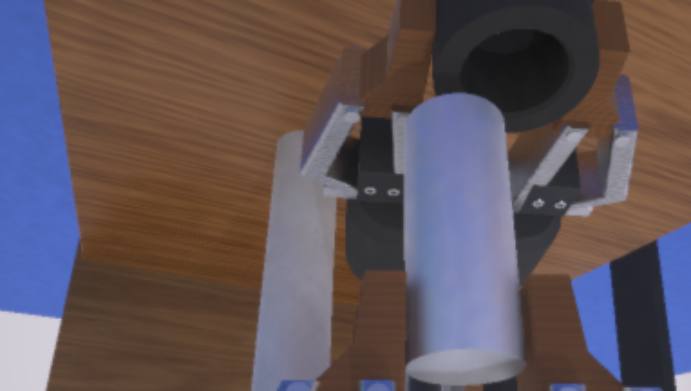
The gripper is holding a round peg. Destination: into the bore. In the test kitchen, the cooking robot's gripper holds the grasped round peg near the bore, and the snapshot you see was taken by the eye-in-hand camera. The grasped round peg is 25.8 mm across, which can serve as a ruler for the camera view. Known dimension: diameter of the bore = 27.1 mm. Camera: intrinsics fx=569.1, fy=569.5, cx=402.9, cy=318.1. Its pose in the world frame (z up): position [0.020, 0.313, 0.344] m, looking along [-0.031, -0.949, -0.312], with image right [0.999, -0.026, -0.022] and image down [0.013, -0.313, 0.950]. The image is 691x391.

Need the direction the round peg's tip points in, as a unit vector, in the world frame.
[-0.03, -0.08, -1.00]
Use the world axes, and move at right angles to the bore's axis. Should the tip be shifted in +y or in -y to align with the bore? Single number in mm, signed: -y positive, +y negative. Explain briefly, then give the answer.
Move right ≈ 15.9 mm, along [0.99, 0.14, -0.02]
Move away from the camera ≈ -5.2 mm, along [0.14, -0.99, 0.07]
y: 15.9 × 0.14 + -5.2 × -0.99 = 7.4 mm
Answer: -7.4
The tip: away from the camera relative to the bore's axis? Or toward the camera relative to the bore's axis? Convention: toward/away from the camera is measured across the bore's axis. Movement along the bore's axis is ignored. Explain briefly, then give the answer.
Tip at (453, 130), bore at (514, 77)
Gap along the axis ≈ 10.4 mm
Pushed straight in, it lands at (453, 99)
Its miss has a component of 14.9 px away from the camera
Scale that way ≈ 2.89 px/mm
Offset = 14.9 / 2.89 = 5.2 mm
Answer: Away
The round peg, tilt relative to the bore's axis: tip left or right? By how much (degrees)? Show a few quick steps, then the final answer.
Tip at (453, 130)
50 mm back along its center line: (462, 307)
If it were straight, that would be at (457, 307)
The difference has a component of 4.8 px right
At about 4.46 px/mm, that's 4.8 / 4.46 = 1.1 mm
Its rear end leans asin(1.1 / 50) = 1° that way, so its tip points left
Answer: 1° left
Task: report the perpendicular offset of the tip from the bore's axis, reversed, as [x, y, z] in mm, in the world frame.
[15.1, 7.3, -0.7]
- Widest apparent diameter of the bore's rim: 111 px
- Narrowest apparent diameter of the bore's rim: 81 px
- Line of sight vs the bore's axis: 45°
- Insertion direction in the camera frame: [0.02, -0.92, 0.38]
